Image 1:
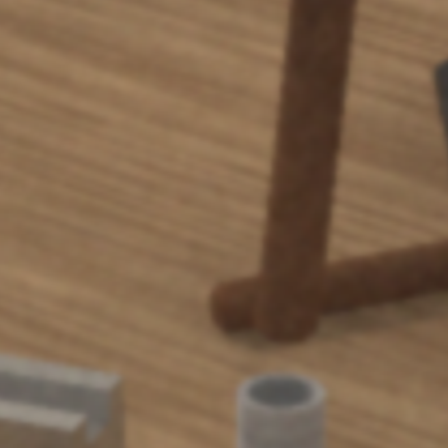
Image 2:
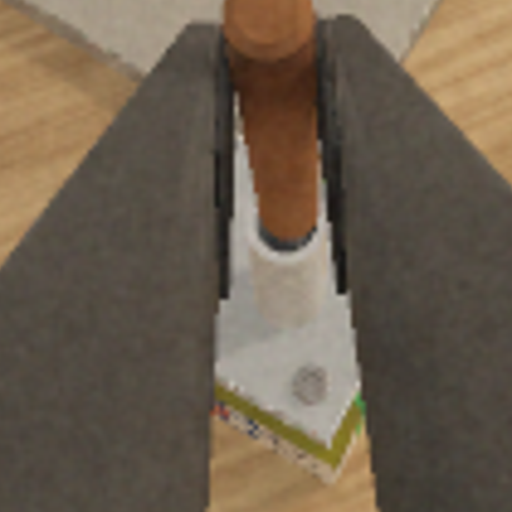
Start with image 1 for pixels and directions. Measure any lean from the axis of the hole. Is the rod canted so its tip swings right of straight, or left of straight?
Left
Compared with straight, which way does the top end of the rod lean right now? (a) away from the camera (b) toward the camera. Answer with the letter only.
a
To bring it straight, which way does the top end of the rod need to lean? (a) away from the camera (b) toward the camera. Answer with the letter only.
b
